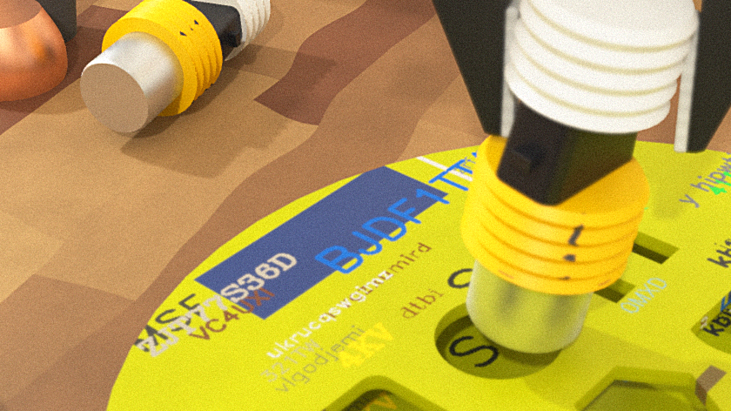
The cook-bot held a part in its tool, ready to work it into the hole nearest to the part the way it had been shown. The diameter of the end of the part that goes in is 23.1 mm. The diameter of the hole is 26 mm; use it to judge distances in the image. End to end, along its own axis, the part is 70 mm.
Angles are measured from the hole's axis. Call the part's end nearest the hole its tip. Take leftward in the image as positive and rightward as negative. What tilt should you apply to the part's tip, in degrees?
-11°
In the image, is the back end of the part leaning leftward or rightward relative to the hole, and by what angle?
Rightward, 11°
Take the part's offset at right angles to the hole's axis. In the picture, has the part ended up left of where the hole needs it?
No
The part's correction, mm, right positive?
-4.7 mm
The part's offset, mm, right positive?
4.7 mm
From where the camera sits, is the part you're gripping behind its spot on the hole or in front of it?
In front
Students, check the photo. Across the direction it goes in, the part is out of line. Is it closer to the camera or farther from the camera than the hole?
Closer
